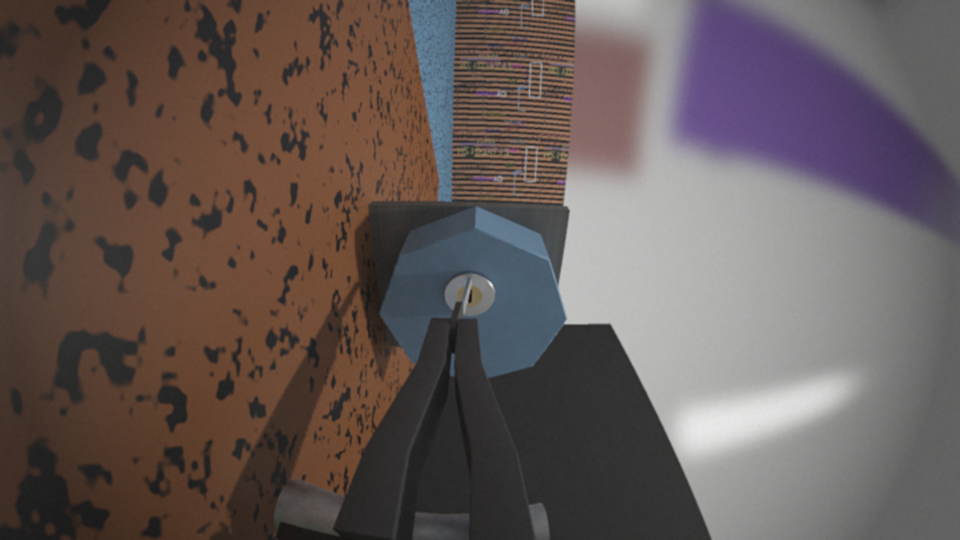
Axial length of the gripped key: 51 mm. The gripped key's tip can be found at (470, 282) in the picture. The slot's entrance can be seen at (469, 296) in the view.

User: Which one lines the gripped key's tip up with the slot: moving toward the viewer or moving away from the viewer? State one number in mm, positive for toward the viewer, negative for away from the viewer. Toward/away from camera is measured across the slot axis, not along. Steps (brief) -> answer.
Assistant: Tip at (470, 282), slot at (469, 296)
Gap along the axis ≈ 0.3 mm
Pushed straight in, it lands at (470, 281)
Its miss has a component of 14.2 px toward the viewer
Scale that way ≈ 1.5 px/mm
Offset = 14.2 / 1.5 = 9.5 mm
=> -9.5
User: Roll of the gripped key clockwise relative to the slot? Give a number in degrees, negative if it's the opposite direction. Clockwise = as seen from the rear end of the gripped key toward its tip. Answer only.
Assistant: -1
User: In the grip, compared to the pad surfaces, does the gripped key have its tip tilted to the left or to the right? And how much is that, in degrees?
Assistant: 7 degrees right
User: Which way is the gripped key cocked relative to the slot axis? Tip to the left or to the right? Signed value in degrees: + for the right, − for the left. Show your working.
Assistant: Tip at (470, 282)
50 mm back along its center line: (453, 340)
If it were straight, that would be at (466, 342)
The difference has a component of 13.6 px to the left
At about 2.31 px/mm, that's 13.6 / 2.31 = 5.9 mm
Its rear end leans asin(5.9 / 50) = 7° that way, so its tip points to the right
=> 7
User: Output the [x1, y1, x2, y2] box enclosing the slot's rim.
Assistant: [467, 289, 471, 302]
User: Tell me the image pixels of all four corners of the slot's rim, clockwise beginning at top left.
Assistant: (467, 289), (471, 289), (471, 302), (467, 302)
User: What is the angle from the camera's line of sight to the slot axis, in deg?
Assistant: 34
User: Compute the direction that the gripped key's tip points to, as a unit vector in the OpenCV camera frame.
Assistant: [0.12, -0.48, 0.87]
